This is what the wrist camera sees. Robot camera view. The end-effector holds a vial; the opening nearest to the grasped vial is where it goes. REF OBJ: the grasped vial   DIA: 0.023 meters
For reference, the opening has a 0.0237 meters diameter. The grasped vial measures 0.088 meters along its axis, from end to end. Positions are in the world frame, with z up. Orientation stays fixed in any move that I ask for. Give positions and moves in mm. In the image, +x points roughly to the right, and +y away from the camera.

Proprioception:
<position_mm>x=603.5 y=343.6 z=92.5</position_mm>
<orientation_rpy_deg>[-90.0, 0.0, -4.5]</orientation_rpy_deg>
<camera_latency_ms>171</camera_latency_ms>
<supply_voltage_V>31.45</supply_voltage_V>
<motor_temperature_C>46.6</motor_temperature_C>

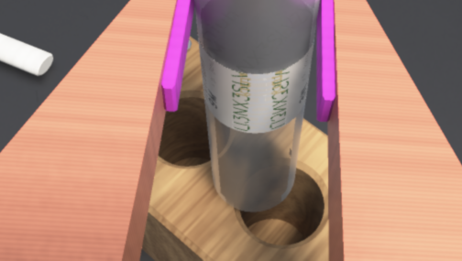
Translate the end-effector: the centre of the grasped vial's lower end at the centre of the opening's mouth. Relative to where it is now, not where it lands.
x=7.8 y=-7.9 z=-0.7
